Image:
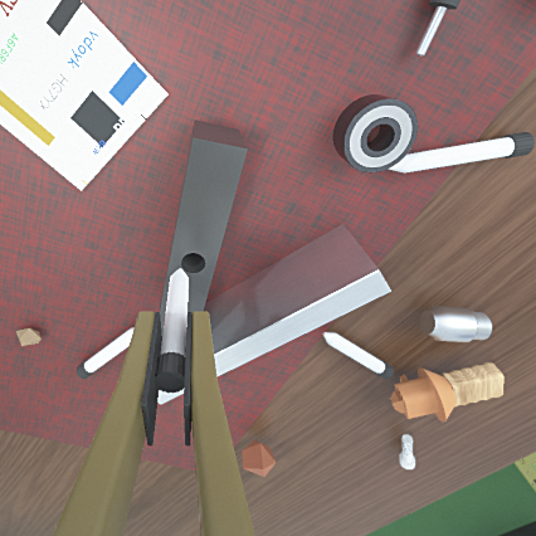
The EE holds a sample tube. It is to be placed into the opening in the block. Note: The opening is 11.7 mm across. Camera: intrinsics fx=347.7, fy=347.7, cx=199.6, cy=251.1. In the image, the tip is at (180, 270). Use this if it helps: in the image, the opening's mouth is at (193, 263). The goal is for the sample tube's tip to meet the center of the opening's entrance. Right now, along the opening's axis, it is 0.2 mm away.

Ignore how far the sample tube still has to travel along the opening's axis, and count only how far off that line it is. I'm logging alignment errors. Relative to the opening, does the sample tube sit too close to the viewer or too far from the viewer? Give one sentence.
It sits too far from the viewer.

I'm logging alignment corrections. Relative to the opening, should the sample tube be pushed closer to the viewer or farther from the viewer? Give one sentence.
It should be pushed closer to the viewer.
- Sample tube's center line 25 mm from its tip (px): (177, 303)
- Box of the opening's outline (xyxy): [181, 253, 205, 273]
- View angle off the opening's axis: 33.1°
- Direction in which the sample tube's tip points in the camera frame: [0.00, -0.53, 0.85]
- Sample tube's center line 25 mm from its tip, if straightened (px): (177, 303)
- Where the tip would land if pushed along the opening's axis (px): (180, 269)
